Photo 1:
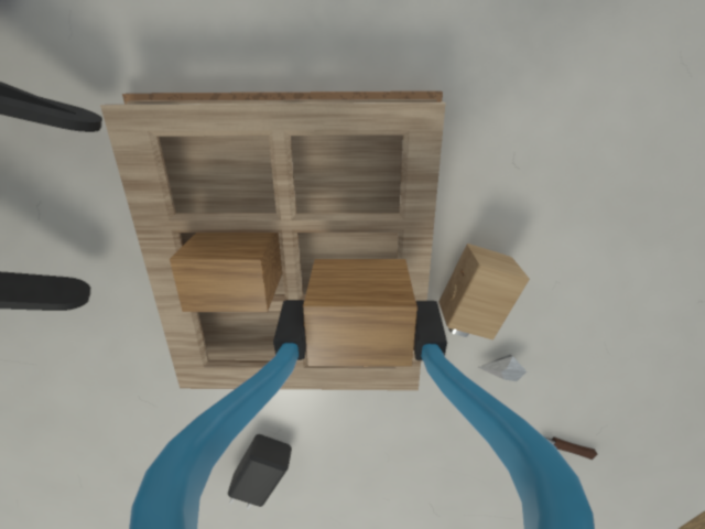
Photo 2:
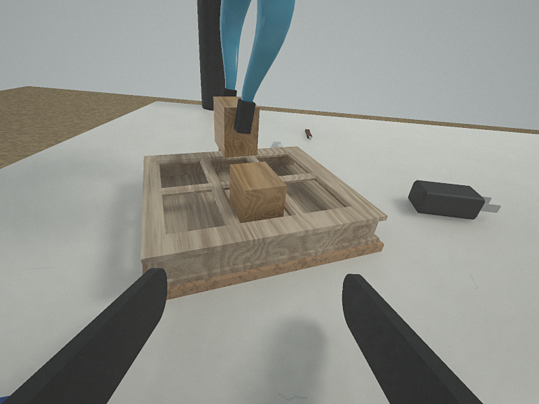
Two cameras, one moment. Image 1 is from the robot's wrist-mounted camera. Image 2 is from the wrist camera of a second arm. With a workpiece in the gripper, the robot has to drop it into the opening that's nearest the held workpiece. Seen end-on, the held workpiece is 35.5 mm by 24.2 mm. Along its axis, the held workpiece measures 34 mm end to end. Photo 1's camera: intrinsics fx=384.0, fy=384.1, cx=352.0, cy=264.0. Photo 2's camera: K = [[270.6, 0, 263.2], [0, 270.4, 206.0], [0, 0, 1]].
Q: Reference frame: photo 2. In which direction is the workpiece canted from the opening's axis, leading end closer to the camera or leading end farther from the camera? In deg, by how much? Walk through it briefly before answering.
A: If it were straight, the workpiece would be seen about 70° from end-on
It's seen about 70° from end-on
Its tail end leans 70 - 70 = 0°
Answer: 0°
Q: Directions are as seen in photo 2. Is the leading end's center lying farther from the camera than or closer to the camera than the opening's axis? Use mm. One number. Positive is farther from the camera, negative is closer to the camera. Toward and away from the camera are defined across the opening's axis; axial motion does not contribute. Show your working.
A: Photo 2: leading end at [234, 148], opening at [234, 166]
Photo 1: leading end at [360, 285], opening at [348, 267]
Let g be the gap along the axis, d the offset away from photo 2's camera, and s the offset to the right in photo 2
s ≈ 0.0 mm
In photo 2 it looks 14.3 mm out along the axis: 0.92 g + 0.4 d = 14.3
In photo 1 it looks 5.2 mm across the axis (right is positive): 0.98 d - 0.19 s = 5.2
Solving: g = 13.2 mm, d = 5.3 mm
Answer: 5.3
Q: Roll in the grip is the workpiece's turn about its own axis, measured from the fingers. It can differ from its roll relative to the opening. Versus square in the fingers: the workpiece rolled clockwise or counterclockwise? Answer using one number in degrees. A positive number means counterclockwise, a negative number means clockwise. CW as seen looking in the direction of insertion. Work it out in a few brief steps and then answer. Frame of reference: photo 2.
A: Across its leading end, its midline runs from [219, 149] to [249, 147]
Square in the fingers, that would run from [219, 149] to [249, 147]
So it's rolled about 0°
Answer: 0
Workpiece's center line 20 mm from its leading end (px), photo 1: [359, 313]
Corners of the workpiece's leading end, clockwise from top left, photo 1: [314, 258], [405, 258], [402, 310], [317, 310]
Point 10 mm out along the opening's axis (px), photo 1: [347, 278]
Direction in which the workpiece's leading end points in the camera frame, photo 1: [0.02, -0.45, 0.89]
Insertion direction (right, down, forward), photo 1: [0.02, -0.45, 0.89]
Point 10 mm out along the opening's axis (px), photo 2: [234, 154]
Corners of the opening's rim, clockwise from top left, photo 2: [209, 158], [246, 155], [262, 176], [220, 180]
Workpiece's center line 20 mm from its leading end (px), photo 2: [235, 121]
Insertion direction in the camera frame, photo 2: [-0.06, 0.85, 0.53]
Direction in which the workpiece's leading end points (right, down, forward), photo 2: [-0.06, 0.85, 0.53]
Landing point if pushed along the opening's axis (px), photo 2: [234, 164]
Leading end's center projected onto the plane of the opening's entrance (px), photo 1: [360, 270]
